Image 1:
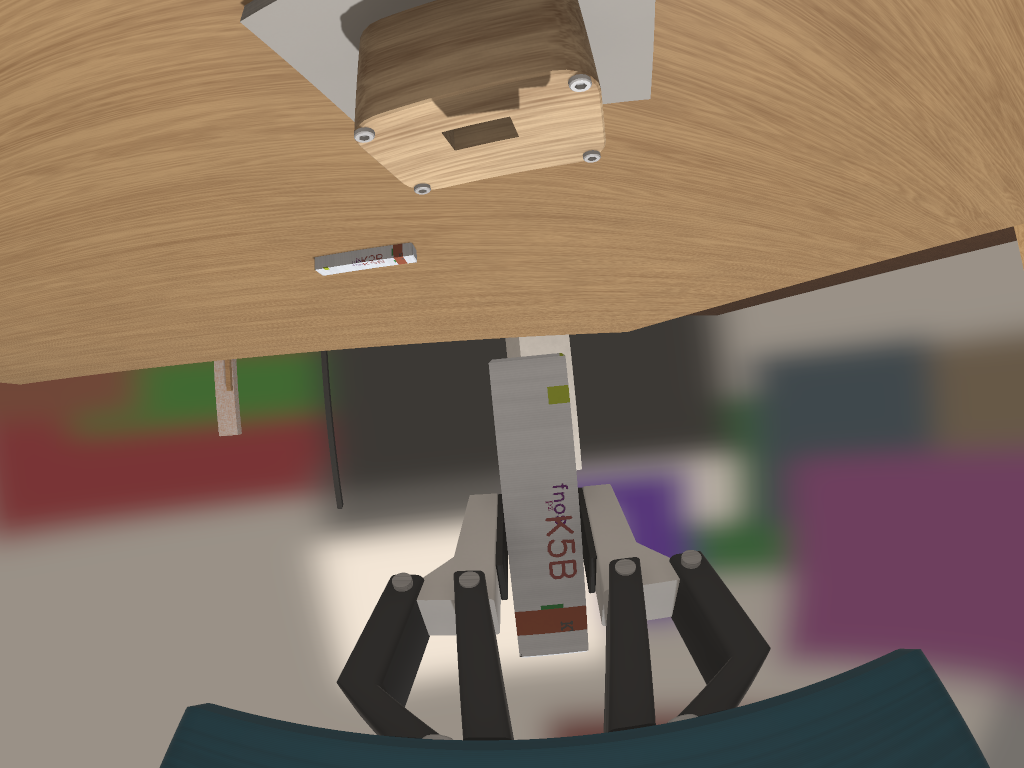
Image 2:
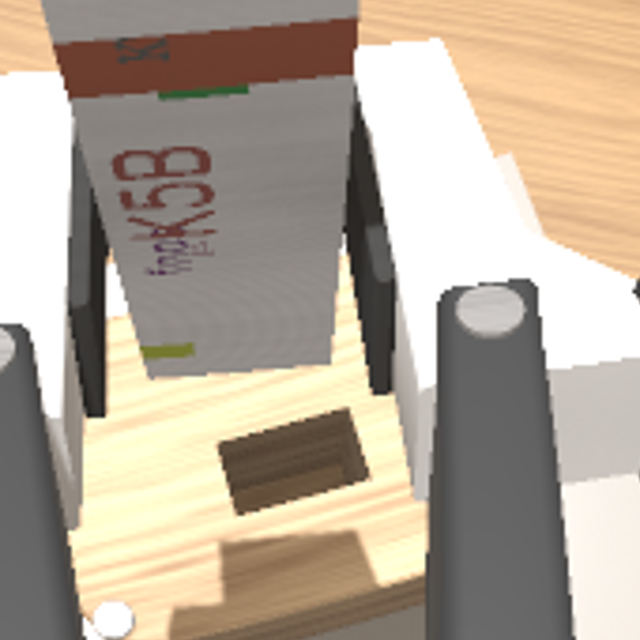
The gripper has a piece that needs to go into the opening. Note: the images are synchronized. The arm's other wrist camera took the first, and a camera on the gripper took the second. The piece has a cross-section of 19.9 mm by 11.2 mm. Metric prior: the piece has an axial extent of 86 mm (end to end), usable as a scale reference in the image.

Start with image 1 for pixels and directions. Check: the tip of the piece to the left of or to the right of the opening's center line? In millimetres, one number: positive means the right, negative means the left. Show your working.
Leading end at [526, 357], opening at [481, 134]
Gap along the axis ≈ 69.9 mm
Pushed straight in, it lands at [502, 131]
Its miss has a component of 21.8 px to the right
Scale that way ≈ 3.29 px/mm
Offset = 21.8 / 3.29 = 6.6 mm
=> +6.6

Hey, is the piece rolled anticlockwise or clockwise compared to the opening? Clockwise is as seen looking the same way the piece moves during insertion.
clockwise
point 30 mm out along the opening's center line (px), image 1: [489, 221]
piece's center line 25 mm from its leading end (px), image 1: [535, 450]
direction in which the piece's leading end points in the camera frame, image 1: [-0.10, -0.99, 0.02]
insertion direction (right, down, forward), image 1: [-0.10, -0.99, 0.02]
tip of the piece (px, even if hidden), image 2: [236, 328]
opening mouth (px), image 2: [293, 461]
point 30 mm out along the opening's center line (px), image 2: [294, 412]
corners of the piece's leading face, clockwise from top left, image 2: [152, 295], [314, 281], [322, 360], [156, 373]
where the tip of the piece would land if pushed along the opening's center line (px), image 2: [250, 467]
